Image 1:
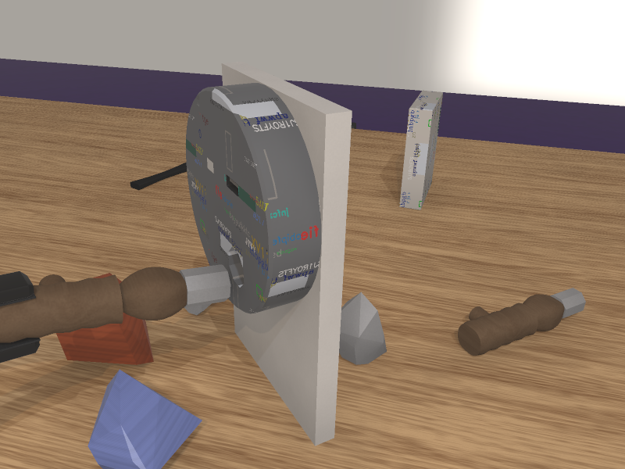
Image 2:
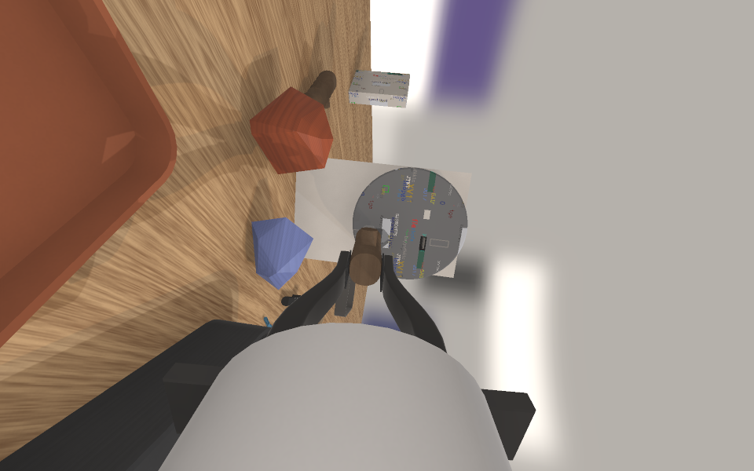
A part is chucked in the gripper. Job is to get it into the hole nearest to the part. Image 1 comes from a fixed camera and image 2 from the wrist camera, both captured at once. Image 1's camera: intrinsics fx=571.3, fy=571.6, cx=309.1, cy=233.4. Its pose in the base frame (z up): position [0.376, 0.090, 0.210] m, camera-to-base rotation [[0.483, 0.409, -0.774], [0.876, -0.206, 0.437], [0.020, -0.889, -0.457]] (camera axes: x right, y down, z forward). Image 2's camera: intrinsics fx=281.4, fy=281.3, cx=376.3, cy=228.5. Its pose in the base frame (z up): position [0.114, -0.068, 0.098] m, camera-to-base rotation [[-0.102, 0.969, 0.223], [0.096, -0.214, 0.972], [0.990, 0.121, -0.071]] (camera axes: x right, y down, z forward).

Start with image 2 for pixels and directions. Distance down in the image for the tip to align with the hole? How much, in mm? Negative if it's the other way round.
4.5

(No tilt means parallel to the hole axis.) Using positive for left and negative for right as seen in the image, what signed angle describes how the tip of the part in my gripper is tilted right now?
6°

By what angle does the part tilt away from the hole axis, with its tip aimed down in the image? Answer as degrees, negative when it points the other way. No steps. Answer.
1
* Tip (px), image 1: (224, 282)
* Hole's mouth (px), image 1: (236, 267)
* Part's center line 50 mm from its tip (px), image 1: (105, 300)
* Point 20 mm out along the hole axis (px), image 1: (191, 278)
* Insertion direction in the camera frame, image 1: [0.88, -0.21, 0.44]
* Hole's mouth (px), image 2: (378, 238)
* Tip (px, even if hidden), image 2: (368, 233)
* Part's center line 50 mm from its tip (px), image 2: (367, 249)
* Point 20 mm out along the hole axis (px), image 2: (376, 244)
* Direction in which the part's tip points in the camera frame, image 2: [-0.01, -0.20, 0.98]
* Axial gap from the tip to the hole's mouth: 4.2 mm
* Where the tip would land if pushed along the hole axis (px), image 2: (369, 232)
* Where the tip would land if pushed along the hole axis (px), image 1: (233, 280)

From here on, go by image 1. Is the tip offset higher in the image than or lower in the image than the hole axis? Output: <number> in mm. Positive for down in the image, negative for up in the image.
5.2
